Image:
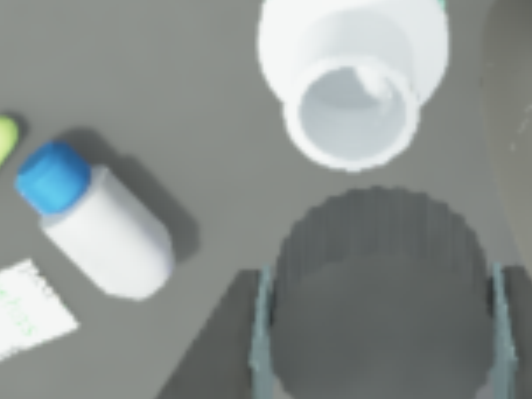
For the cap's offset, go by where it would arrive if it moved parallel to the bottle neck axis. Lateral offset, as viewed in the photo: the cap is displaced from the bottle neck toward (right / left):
Right
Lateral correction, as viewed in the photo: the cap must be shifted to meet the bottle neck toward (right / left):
Left
